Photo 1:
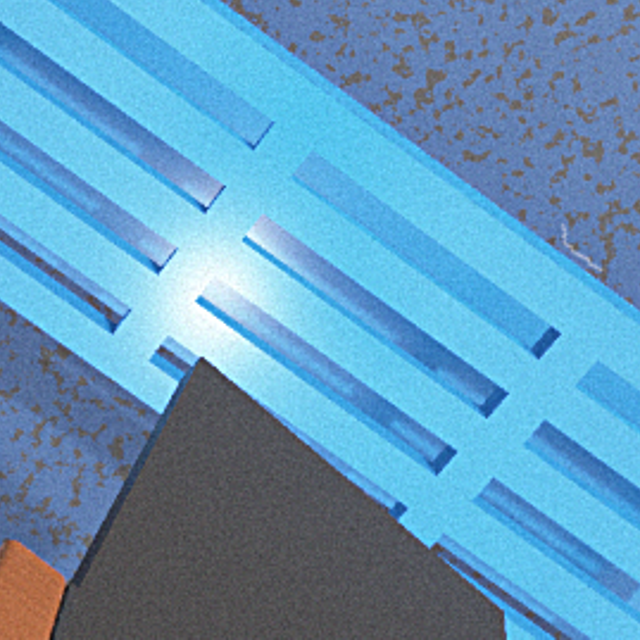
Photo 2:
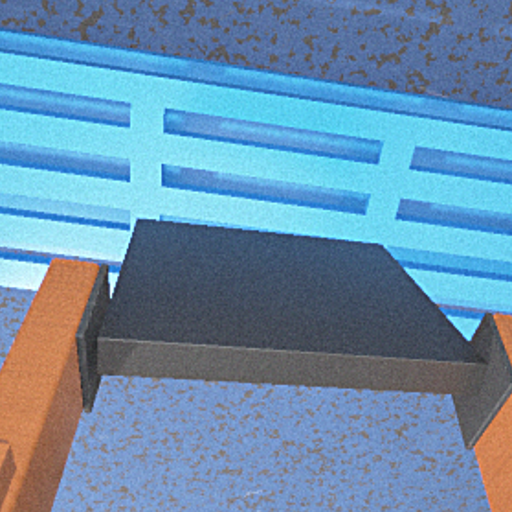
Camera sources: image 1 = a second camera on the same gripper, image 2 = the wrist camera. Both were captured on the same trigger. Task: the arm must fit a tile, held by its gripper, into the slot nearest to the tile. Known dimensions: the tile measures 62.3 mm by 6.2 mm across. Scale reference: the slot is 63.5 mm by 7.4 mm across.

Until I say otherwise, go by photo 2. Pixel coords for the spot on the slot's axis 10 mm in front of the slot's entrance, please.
(265, 204)

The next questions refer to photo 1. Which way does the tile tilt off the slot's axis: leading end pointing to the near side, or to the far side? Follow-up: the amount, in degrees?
3° to the near side

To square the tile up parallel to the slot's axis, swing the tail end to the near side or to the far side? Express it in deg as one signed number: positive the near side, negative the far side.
3

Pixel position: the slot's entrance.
(326, 376)

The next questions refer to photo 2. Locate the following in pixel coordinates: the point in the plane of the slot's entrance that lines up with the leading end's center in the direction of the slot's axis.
(266, 189)

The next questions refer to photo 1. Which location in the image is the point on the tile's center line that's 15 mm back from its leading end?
(325, 567)

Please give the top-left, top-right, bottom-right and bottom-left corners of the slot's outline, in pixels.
(214, 274), (458, 451), (436, 476), (193, 301)

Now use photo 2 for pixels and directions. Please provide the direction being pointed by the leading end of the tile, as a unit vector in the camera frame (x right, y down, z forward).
[-0.14, -0.38, 0.91]

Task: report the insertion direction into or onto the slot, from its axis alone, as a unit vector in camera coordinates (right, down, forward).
[0.00, -0.53, 0.85]

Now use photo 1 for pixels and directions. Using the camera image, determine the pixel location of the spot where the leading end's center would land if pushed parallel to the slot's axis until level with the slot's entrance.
(325, 378)

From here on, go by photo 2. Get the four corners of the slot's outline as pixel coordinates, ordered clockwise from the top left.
(161, 163), (371, 193), (365, 215), (161, 186)

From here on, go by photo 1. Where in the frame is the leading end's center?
(338, 490)

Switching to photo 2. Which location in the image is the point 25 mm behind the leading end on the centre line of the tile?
(274, 280)

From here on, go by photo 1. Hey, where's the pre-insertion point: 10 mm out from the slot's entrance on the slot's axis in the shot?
(330, 404)

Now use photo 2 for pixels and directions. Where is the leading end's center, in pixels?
(262, 242)

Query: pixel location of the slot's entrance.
(266, 190)

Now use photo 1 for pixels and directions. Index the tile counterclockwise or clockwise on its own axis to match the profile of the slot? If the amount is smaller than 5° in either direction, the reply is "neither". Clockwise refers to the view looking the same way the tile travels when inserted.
neither

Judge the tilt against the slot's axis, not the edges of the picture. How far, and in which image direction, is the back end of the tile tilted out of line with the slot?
12° to the left

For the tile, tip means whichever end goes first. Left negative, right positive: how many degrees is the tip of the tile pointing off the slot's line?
12°

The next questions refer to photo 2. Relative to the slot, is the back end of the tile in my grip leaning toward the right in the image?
Yes
